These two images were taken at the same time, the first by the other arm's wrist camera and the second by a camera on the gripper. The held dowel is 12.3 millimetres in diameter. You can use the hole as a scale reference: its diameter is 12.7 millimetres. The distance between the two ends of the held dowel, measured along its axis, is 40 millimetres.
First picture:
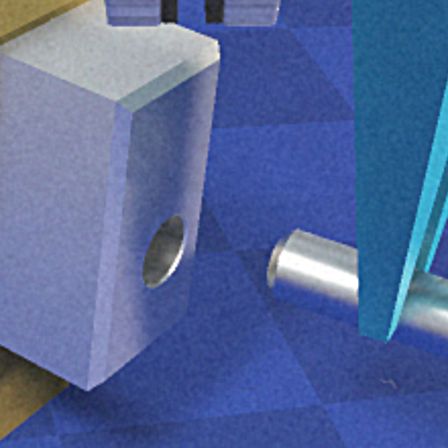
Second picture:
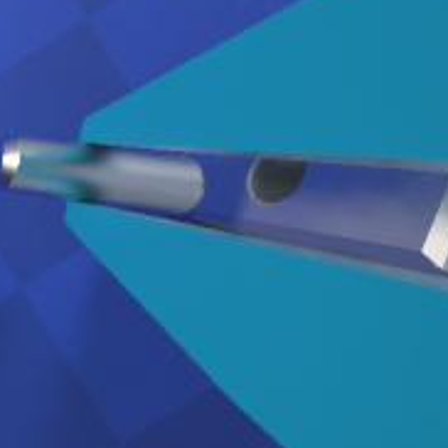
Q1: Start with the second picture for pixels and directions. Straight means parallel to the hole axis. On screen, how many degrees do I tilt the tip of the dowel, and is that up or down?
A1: 9°, down

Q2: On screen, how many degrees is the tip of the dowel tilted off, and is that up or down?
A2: 9°, up

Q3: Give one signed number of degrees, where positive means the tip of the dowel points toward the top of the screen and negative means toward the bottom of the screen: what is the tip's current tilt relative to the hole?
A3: 9

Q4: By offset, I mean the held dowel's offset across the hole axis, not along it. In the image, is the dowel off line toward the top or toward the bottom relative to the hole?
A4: Toward the bottom

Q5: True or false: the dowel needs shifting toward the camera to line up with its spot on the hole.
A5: False

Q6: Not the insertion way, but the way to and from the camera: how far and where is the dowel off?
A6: 3.0 mm too close to the camera

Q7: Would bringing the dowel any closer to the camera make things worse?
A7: Yes
